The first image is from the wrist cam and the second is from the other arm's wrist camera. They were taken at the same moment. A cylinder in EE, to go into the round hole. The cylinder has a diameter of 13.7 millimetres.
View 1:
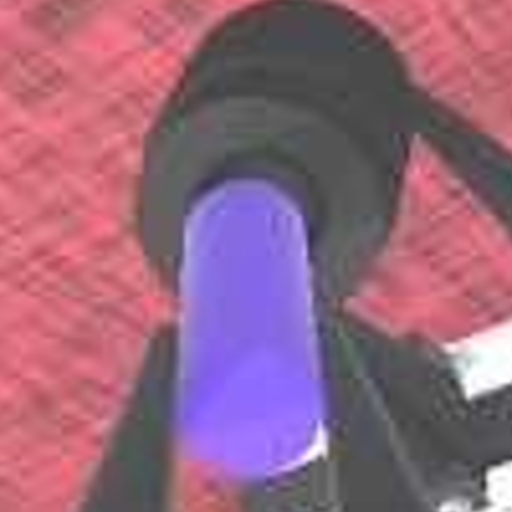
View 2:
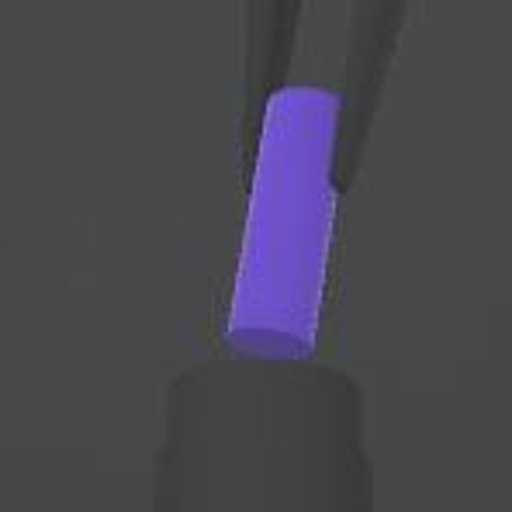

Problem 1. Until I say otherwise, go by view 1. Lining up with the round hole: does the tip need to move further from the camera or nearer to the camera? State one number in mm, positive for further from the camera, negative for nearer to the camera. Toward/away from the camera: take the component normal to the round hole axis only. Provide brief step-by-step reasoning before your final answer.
View 1: tip at (244, 236), round hole at (257, 217)
View 2: tip at (269, 344), round hole at (263, 396)
Let g be the gap along the axis, d the offset away from view 1's camera, and s the offset to the right in view 1
s ≈ -0.6 mm
In view 1 it looks 2.5 mm out along the axis: 0.41 g + 0.91 d = 2.5
In view 2 it looks 8.3 mm out along the axis: 0.93 g + 0.25 d + 0.27 s = 8.3
Solving: g = 9.5 mm, d = -1.5 mm
Answer: 1.5

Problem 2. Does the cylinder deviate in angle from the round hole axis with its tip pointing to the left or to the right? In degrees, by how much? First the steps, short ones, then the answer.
Tip at (244, 236)
30 mm back along its center line: (248, 354)
If it were straight, that would be at (199, 354)
The difference has a component of 45.7 px to the right
At about 10.08 px/mm, that's 45.7 / 10.08 = 4.5 mm
Its back end leans asin(4.5 / 30) = 9° that way, so its tip points to the left
Answer: Left, 9°

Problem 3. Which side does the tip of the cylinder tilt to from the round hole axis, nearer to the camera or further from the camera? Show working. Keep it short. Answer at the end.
Tip at (244, 236)
30 mm back along its center line: (248, 354)
If it were straight, that would be at (199, 354)
The difference has a component of 15.8 px nearer to the camera
At about 8.89 px/mm, that's 15.8 / 8.89 = 1.8 mm
Its back end leans asin(1.8 / 30) = 3° that way, so its tip points further from the camera
Answer: Further

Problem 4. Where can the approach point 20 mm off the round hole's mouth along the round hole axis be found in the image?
(230, 287)

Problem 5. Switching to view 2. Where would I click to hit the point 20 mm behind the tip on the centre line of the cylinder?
(288, 229)

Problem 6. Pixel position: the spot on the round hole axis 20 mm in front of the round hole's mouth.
(265, 280)

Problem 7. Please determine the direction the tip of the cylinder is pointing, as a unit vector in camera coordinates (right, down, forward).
[-0.15, 0.96, -0.25]

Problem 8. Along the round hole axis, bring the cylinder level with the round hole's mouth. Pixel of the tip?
(268, 400)

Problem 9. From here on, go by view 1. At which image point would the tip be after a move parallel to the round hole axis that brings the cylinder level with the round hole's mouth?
(256, 204)

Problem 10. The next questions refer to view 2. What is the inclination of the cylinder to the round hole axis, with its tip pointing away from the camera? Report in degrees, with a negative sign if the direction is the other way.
4

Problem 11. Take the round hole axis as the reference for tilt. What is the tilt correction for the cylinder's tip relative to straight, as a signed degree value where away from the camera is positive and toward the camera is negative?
-4°
